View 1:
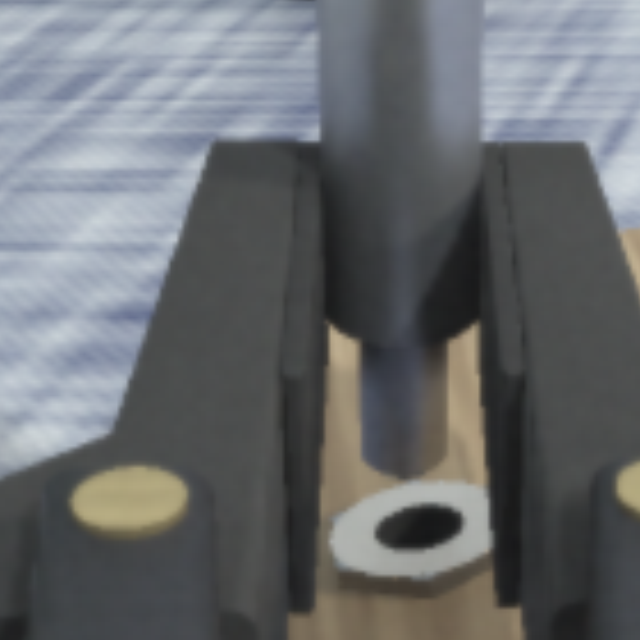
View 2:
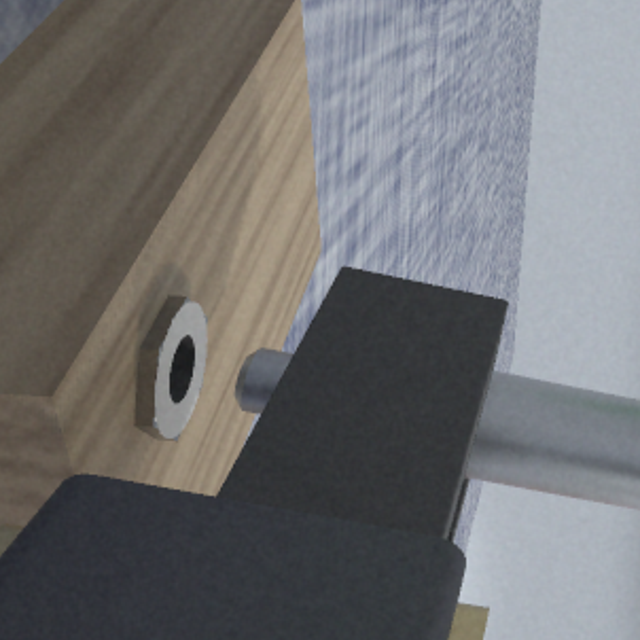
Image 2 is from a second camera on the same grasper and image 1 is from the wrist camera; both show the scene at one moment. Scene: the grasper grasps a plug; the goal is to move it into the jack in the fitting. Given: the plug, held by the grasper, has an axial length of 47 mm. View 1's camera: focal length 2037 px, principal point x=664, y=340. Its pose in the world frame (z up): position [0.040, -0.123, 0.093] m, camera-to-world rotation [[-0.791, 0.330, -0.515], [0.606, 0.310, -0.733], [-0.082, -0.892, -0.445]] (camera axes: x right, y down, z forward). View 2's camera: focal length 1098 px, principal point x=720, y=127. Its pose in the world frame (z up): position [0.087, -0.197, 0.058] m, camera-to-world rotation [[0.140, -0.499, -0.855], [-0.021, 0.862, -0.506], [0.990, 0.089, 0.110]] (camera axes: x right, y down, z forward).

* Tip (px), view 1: x=404, y=462
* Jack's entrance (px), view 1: x=419, y=527
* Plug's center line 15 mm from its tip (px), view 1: x=402, y=251
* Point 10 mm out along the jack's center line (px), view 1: x=398, y=392
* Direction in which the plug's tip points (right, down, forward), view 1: [-0.05, 0.88, 0.48]
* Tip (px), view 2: x=243, y=377
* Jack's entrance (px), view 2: x=182, y=369
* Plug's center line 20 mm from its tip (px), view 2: x=472, y=421
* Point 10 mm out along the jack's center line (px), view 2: x=300, y=376
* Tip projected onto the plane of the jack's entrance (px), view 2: x=178, y=373
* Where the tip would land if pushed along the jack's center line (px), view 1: x=415, y=534

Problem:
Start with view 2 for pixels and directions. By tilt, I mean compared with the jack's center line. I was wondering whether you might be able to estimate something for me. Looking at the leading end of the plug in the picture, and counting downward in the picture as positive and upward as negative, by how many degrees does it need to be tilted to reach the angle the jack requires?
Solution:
+8°

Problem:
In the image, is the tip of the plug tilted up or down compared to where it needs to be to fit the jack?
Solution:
up

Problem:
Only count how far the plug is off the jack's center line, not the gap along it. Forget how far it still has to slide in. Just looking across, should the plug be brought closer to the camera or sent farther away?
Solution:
farther away

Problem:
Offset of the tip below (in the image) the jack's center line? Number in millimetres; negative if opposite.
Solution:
0

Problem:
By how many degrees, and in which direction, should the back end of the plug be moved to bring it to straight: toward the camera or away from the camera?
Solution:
3°, toward the camera

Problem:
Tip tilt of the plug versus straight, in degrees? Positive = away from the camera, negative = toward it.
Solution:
-3°
